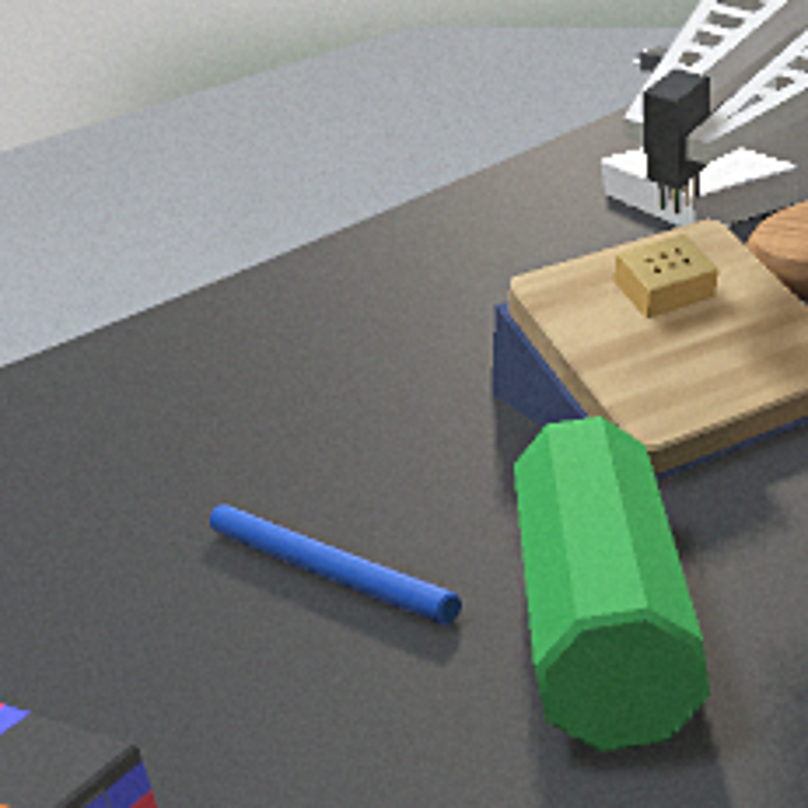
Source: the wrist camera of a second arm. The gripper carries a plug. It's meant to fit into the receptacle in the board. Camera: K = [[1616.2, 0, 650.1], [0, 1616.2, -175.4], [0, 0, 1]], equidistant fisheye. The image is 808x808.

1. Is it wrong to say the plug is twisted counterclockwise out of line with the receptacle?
No
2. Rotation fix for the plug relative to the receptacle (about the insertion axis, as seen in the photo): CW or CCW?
CW
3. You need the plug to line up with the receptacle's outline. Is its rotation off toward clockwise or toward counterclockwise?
It's off toward counterclockwise.
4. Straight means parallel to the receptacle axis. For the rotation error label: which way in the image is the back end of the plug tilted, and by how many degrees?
Left, 8°
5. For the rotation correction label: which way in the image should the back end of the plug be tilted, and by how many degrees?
Right, 8°
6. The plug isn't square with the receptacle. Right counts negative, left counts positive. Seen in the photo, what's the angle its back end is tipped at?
8°
